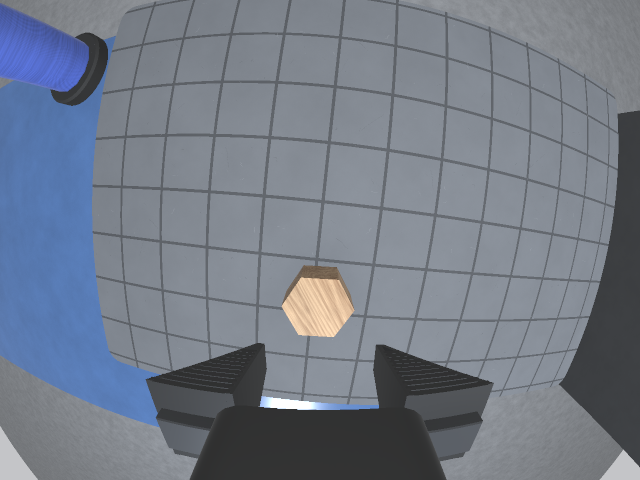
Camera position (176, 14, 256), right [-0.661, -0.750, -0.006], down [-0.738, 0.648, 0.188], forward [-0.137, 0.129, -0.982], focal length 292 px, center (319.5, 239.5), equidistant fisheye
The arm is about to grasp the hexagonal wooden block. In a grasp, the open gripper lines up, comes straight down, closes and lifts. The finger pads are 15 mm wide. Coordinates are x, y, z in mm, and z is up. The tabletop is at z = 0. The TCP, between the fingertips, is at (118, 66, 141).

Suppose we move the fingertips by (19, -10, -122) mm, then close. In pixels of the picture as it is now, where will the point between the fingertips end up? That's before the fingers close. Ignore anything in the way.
(315, 253)

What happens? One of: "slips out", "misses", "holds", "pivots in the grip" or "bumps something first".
misses

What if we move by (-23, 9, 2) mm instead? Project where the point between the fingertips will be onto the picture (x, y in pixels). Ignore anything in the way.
(338, 397)
